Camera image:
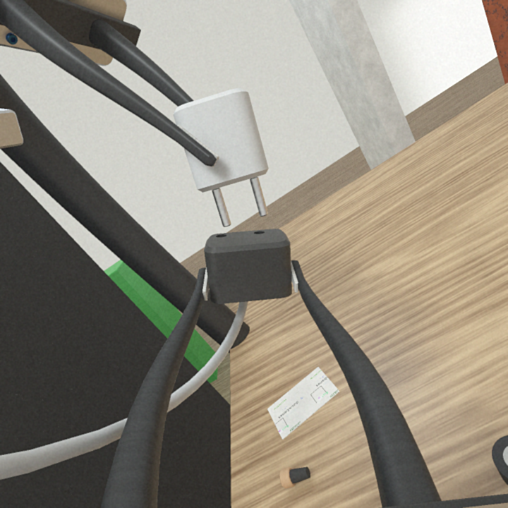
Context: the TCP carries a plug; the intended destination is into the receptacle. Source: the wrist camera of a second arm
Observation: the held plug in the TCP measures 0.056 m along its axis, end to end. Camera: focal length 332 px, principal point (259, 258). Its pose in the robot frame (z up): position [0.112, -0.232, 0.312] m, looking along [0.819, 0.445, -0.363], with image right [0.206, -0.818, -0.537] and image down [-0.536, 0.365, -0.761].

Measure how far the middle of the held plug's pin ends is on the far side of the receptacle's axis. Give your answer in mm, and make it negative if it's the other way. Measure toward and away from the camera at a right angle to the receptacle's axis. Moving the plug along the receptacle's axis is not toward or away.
-0.3
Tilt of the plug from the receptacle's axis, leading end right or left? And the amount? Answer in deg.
11° right
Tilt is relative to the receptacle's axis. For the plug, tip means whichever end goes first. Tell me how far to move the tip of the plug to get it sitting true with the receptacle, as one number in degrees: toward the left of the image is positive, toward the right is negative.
11°
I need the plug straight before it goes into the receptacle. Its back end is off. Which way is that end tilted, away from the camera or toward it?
Away from the camera.
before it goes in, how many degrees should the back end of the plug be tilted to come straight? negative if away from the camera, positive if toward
+6°
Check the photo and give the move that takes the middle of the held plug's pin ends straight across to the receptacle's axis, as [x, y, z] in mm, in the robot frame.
[-0.7, 2.9, 1.6]
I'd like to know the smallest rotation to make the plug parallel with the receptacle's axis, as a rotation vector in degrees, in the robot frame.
[12, -1, -3]
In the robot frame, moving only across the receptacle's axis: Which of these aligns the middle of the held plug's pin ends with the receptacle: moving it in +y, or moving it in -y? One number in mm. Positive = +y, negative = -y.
+2.9
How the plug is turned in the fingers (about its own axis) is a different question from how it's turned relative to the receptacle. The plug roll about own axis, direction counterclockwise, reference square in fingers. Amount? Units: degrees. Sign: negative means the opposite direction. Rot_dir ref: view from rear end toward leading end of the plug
+24
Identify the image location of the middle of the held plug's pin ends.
(245, 220)
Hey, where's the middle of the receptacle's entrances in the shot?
(240, 234)
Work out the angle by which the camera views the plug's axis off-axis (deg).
83
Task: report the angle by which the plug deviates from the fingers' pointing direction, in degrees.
39
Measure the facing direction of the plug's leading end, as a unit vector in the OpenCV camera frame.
[0.27, 0.93, 0.25]
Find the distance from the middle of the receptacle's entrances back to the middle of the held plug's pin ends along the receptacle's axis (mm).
6.7
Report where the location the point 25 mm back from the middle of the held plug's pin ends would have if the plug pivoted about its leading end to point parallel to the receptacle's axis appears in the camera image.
(241, 168)
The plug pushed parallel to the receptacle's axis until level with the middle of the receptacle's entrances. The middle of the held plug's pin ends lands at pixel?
(246, 233)
